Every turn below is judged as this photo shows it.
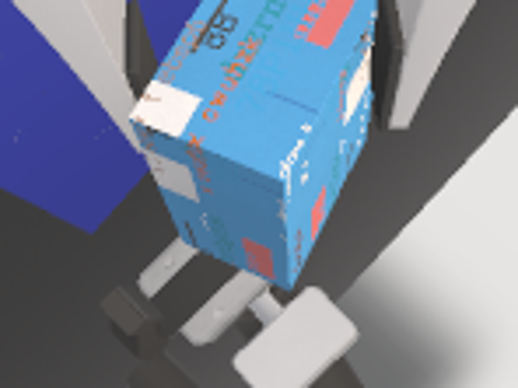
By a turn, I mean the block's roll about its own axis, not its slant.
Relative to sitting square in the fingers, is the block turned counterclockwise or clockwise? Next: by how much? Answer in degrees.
Clockwise, 31°
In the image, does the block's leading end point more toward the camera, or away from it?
Away
